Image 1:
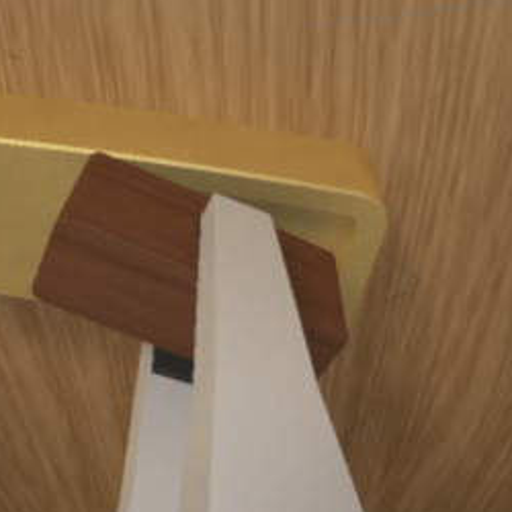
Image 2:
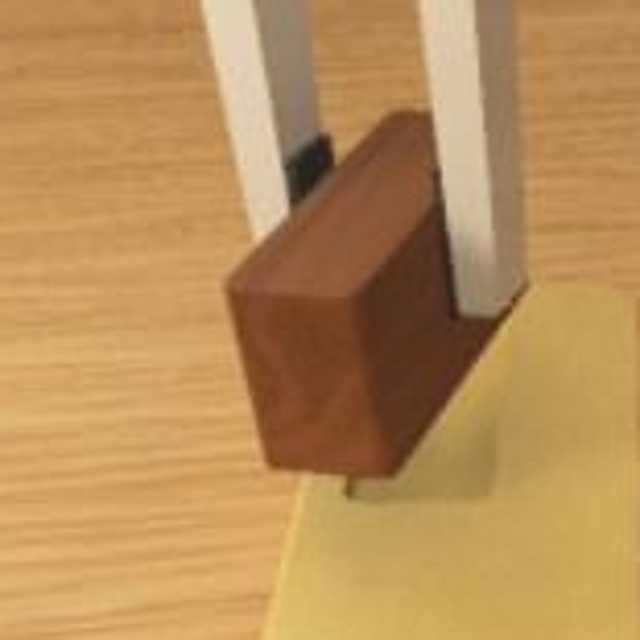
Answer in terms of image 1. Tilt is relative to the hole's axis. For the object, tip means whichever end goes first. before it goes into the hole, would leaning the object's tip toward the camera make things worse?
no
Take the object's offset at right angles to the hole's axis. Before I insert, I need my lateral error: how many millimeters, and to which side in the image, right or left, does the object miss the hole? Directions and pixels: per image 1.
4.5 mm, left
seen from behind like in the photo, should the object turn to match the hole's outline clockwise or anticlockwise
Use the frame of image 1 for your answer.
anticlockwise
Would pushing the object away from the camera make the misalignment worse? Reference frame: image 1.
No
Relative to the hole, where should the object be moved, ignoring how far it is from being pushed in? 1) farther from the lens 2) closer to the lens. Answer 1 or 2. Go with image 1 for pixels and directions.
1
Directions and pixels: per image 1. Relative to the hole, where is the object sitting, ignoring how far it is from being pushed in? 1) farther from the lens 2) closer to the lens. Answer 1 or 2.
2
